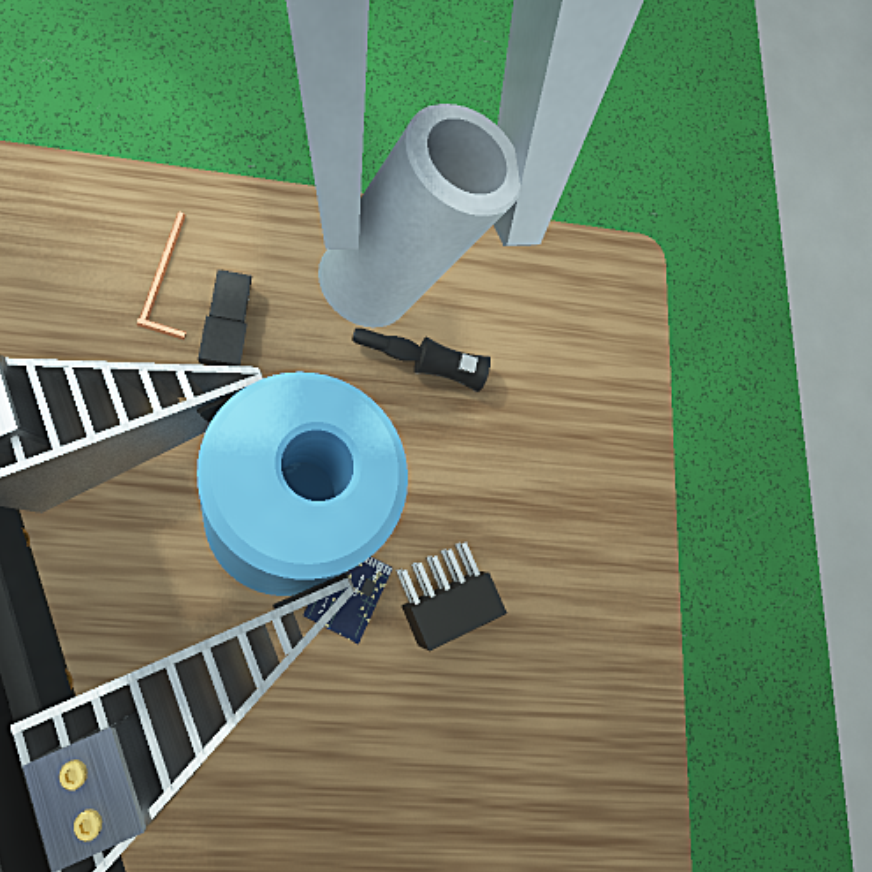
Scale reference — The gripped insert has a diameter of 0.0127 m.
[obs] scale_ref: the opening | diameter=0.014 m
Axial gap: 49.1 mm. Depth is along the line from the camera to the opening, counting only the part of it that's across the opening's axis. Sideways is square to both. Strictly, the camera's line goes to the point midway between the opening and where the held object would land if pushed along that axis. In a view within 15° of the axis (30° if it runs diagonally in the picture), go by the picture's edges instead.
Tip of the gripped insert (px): (365, 282)
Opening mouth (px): (318, 463)
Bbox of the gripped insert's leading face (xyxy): [318, 238, 410, 327]
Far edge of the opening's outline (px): (332, 431)
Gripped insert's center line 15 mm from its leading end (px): (419, 215)
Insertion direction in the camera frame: [-0.12, 0.33, 0.93]
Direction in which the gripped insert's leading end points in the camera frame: [-0.32, 0.33, 0.89]
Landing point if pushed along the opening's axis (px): (316, 406)

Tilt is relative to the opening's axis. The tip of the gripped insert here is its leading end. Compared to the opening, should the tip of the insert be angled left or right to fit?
Right.

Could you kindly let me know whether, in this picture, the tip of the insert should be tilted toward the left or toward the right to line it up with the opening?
The tip should be tilted toward the right.

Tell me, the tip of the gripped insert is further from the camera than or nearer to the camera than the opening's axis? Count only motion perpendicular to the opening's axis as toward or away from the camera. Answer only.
Further

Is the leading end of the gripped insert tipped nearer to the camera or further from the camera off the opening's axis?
Nearer

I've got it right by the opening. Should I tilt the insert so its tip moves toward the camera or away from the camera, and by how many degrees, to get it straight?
Tip away from the camera, 5°

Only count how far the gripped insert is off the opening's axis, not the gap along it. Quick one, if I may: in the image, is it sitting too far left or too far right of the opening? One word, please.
left

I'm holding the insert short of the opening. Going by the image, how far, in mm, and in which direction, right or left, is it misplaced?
4.8 mm, left
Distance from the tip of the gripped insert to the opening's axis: 11.2 mm
